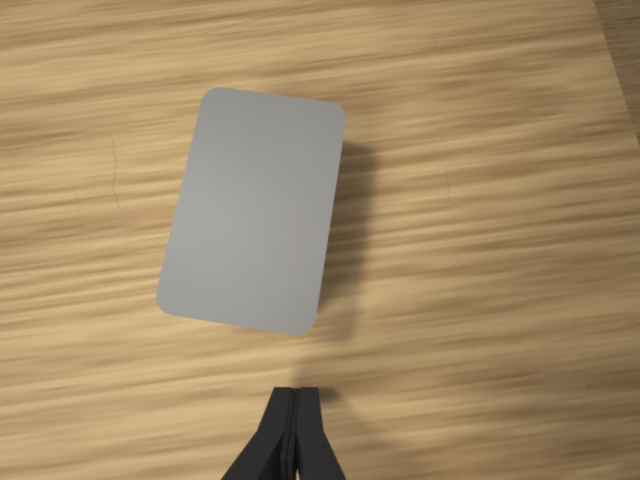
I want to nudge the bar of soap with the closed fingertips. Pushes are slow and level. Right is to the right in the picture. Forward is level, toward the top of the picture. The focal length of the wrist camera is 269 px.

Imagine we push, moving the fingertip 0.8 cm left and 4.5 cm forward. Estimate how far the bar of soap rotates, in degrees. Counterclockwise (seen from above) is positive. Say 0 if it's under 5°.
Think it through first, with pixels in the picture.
The push goes from (296, 404) to (276, 282).
In the picture, it goes mostly up.
The center of mass is at (262, 211). Projected to the push's height, it's at (265, 214).
The push's line passes through the center of mass.
Pushing up, through the center of mass, slides it with almost no turn.
Answer: 0
